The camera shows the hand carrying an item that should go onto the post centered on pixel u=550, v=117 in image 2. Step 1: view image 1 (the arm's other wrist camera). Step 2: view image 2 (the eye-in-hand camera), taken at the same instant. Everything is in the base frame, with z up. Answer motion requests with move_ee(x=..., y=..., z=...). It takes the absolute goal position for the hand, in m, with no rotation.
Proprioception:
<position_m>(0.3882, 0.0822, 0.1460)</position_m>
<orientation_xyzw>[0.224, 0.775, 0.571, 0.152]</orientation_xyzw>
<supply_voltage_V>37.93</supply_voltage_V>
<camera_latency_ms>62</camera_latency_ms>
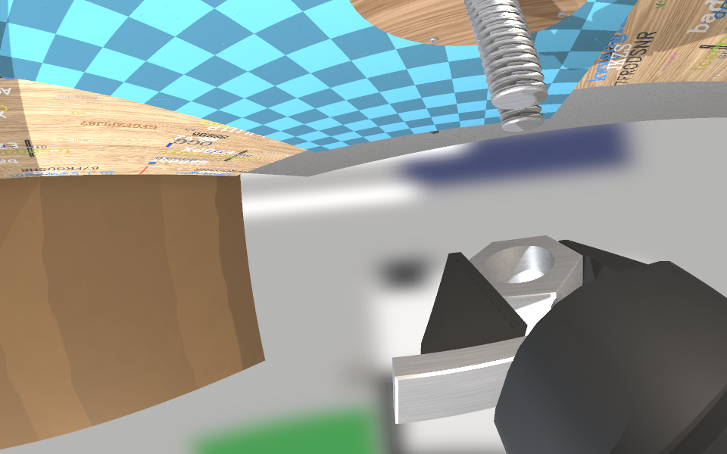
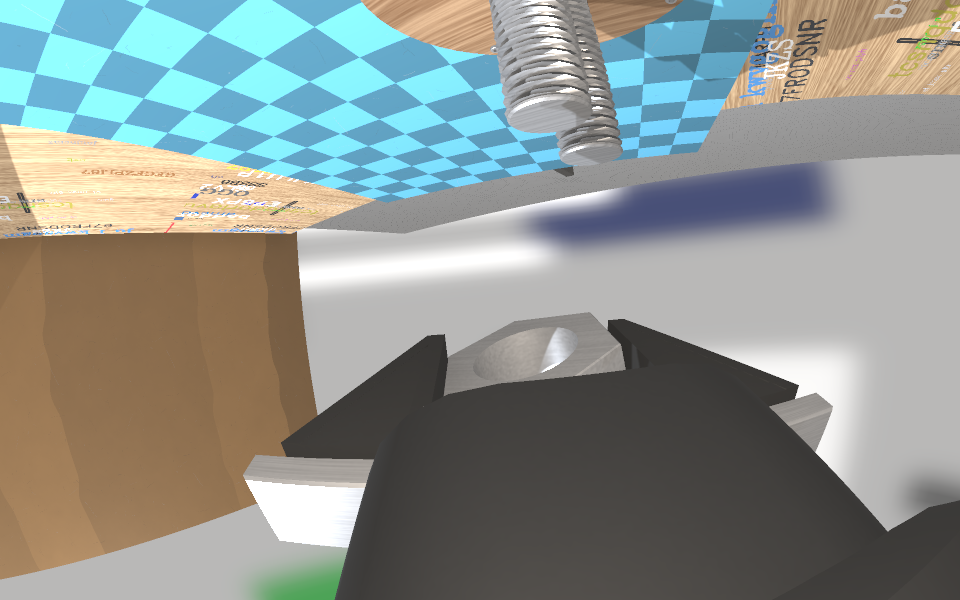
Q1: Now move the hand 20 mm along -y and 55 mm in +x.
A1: move_ee(x=0.4432, y=0.0622, z=0.1460)
